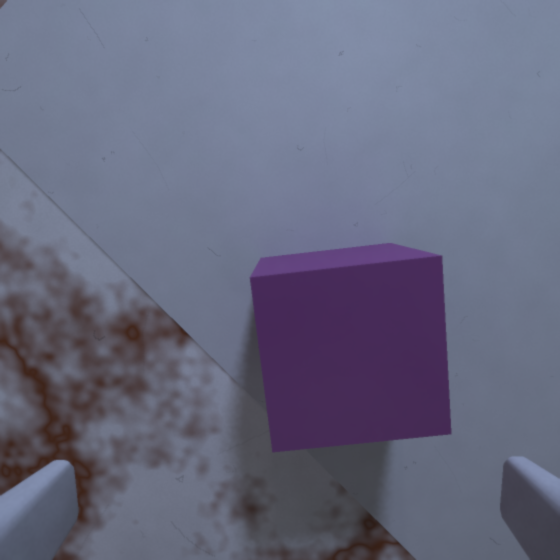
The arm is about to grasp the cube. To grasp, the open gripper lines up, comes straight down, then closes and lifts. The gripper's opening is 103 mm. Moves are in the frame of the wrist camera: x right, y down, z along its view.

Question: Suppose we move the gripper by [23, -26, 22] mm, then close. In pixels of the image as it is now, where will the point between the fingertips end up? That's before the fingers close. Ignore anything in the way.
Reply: [362, 363]

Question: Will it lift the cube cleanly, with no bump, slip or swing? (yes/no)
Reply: no
